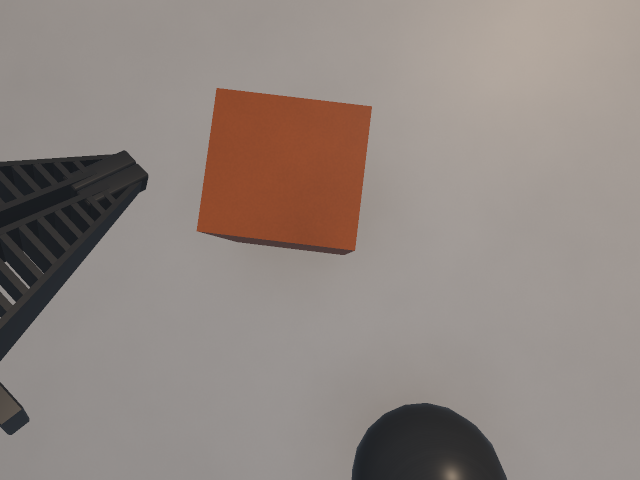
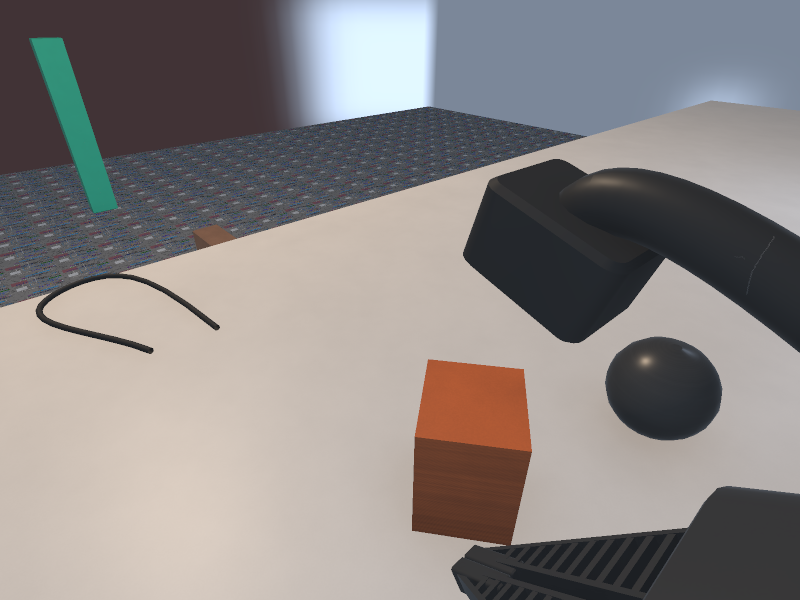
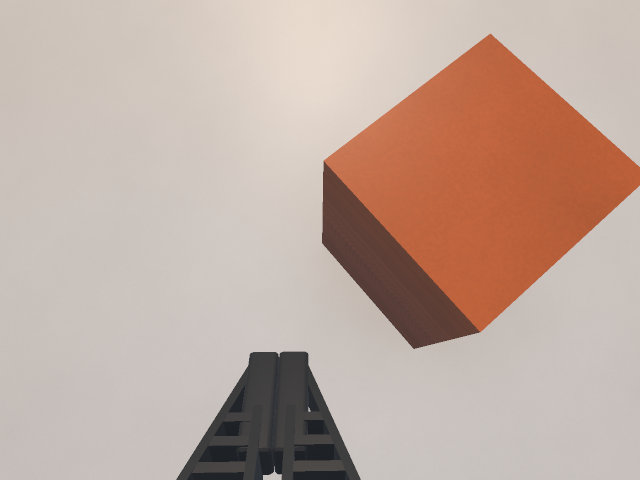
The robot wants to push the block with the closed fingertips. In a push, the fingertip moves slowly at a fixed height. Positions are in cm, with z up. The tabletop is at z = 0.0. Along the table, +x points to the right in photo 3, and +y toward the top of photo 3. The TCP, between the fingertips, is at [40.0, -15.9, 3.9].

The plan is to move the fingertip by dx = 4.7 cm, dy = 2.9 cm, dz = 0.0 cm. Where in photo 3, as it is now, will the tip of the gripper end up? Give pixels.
[458, 251]

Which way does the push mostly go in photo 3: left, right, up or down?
right

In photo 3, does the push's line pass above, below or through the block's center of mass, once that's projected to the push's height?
Below it

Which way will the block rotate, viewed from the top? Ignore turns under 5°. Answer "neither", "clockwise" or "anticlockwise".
anticlockwise

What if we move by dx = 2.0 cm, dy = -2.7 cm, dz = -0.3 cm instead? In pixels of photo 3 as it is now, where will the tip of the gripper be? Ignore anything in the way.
[359, 479]

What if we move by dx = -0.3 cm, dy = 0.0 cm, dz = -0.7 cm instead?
[271, 364]

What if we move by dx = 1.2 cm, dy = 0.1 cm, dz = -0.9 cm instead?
[327, 361]
